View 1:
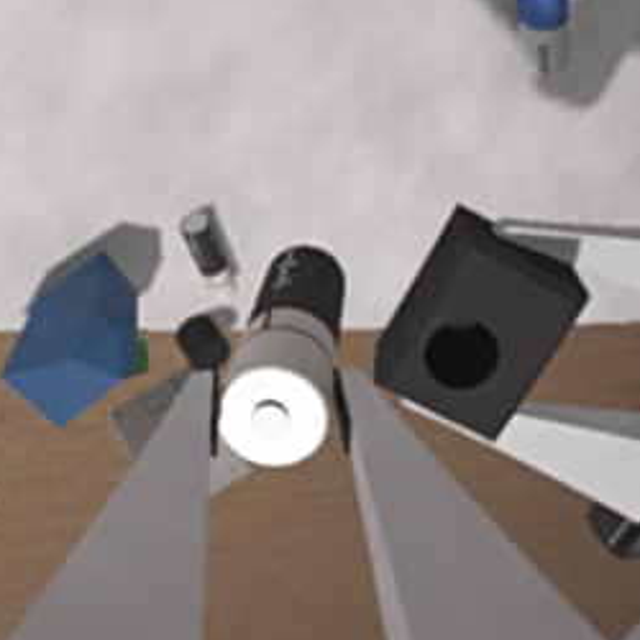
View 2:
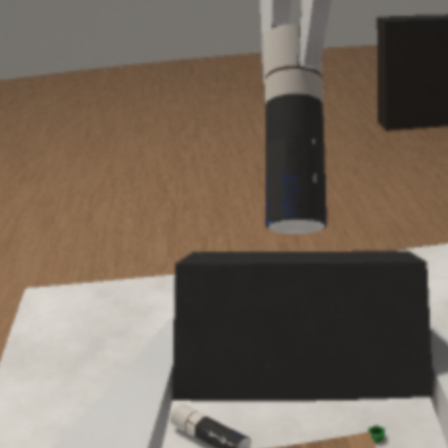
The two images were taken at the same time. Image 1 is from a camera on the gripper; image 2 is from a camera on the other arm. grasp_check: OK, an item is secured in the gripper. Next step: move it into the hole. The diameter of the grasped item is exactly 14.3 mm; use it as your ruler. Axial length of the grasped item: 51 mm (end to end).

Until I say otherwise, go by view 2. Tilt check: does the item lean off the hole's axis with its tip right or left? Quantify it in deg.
0.0 deg

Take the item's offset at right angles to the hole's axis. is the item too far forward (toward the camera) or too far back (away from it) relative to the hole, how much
too far back, 36.4 mm

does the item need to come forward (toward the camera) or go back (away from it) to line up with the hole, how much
forward, 36.4 mm

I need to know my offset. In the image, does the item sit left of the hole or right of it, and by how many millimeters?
Right of it, 4.1 mm

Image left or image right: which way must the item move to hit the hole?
Image left
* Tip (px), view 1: [305, 282]
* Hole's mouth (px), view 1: [462, 355]
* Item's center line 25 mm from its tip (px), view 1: [291, 339]
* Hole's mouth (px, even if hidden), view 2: [276, 270]
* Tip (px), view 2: [296, 227]
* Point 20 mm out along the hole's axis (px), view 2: [275, 161]
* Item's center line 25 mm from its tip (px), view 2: [294, 126]
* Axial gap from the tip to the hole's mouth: 17.1 mm
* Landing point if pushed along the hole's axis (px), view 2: [297, 300]
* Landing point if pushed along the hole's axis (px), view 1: [313, 253]
